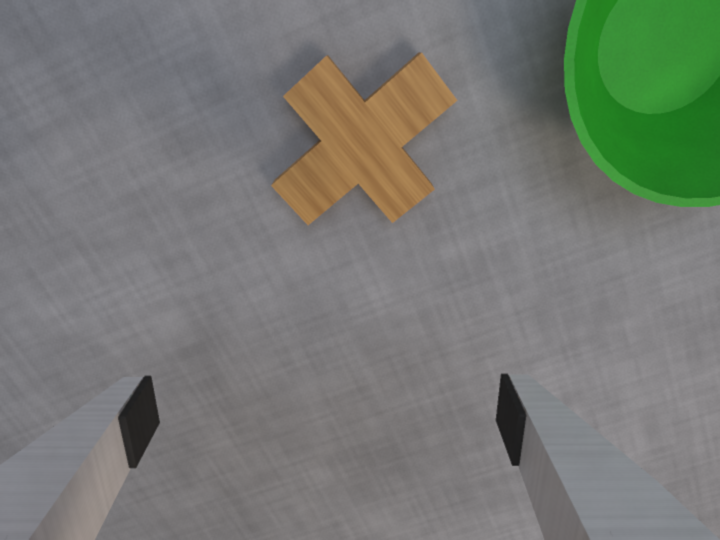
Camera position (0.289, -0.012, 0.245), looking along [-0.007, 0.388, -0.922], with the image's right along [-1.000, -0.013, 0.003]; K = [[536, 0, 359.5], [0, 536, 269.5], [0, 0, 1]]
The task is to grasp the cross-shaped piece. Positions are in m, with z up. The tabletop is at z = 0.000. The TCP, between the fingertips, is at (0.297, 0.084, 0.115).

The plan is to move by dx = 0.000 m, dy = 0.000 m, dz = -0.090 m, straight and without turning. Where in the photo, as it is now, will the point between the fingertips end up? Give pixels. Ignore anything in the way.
(337, 275)

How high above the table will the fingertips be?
0.025 m

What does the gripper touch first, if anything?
Nothing

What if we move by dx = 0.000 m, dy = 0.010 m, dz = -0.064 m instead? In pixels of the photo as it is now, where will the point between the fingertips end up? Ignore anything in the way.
(335, 323)

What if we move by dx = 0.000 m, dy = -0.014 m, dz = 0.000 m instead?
(326, 356)

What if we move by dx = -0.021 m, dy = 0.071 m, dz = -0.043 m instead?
(383, 476)

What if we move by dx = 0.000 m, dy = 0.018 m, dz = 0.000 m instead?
(327, 445)

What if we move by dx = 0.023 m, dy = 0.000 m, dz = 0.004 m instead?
(245, 405)

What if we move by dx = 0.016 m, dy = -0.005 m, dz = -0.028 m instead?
(284, 334)

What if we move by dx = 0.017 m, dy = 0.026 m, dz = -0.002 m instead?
(275, 460)

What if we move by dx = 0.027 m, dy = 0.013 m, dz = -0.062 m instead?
(268, 331)
